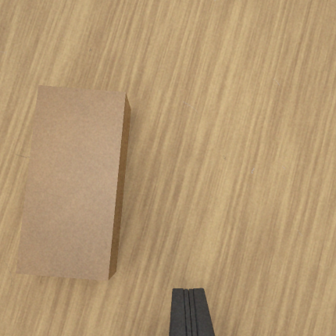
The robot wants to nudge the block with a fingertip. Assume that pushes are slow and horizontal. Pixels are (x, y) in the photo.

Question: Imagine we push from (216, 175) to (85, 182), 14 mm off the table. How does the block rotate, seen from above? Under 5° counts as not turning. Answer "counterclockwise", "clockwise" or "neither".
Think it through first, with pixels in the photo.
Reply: In the photo, it goes mostly left.
The center of mass is at (79, 183).
The push's line passes through the center of mass.
Pushing left, through the center of mass, slides it with almost no turn.
Answer: neither
